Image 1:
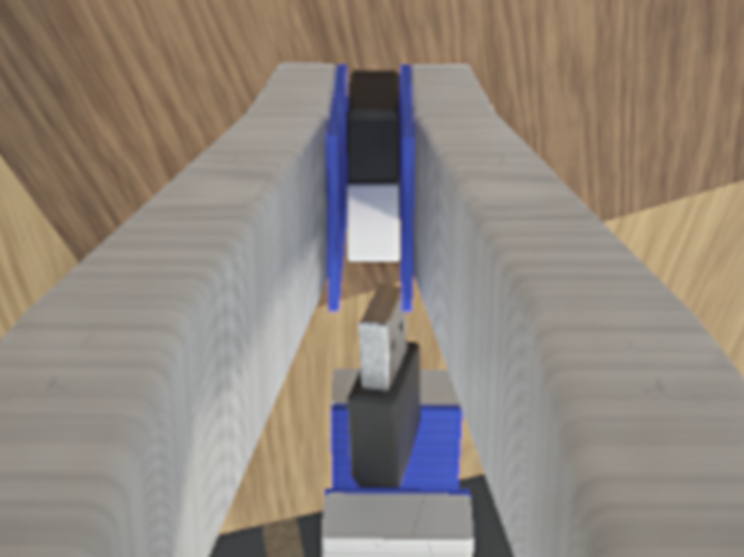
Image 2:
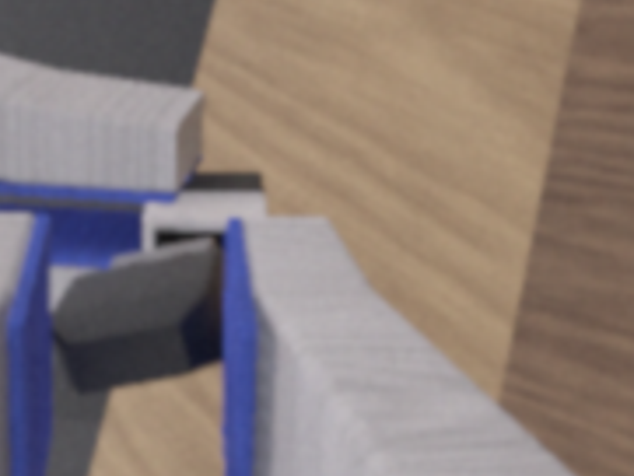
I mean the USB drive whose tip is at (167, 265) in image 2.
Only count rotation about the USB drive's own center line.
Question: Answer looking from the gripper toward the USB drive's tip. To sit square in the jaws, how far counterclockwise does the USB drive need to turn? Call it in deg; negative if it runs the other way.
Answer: -14
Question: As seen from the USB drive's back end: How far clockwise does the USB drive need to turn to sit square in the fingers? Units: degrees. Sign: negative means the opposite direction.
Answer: 14
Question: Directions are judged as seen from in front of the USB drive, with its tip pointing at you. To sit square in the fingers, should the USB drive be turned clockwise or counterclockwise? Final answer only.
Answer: counterclockwise
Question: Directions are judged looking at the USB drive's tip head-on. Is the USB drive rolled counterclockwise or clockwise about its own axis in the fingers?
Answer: clockwise
